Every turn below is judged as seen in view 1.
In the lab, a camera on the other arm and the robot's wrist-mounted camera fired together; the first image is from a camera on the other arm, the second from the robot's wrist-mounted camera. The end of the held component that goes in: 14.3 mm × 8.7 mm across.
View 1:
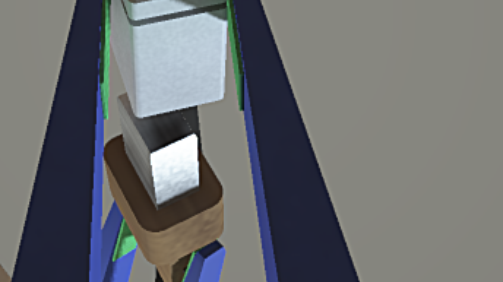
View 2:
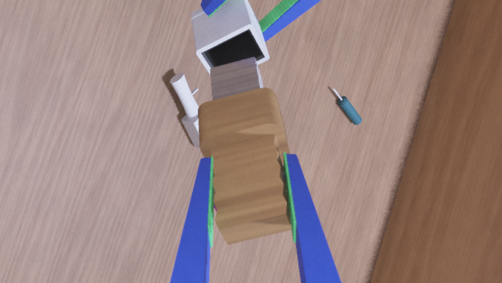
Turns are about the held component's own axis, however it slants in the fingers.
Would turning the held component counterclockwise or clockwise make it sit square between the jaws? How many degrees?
Counterclockwise, 13 degrees

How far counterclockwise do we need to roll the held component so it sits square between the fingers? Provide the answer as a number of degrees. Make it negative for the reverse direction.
13
